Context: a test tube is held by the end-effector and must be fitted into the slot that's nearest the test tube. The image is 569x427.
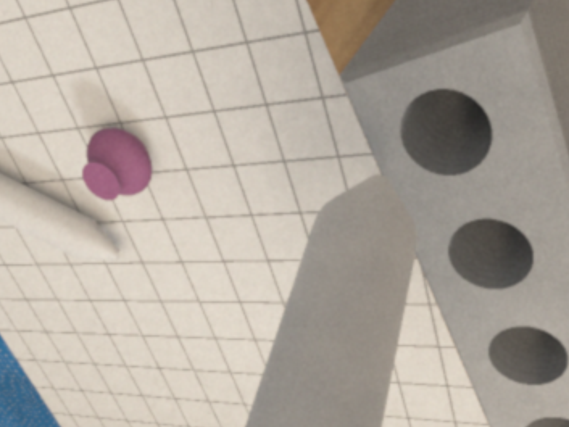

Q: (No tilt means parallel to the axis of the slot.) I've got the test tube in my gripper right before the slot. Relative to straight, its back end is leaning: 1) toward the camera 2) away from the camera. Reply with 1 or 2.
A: 1
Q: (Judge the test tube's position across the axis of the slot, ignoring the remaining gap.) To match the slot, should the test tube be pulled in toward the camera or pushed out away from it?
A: Pushed out
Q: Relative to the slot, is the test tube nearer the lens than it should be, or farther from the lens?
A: Nearer
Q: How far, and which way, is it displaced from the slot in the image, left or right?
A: 6.1 mm left
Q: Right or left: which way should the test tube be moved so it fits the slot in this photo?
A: right
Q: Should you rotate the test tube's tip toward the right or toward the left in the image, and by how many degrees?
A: Toward the right, 9°
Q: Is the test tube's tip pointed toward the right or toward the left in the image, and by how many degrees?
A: Toward the left, 9°
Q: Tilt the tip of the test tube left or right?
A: Right
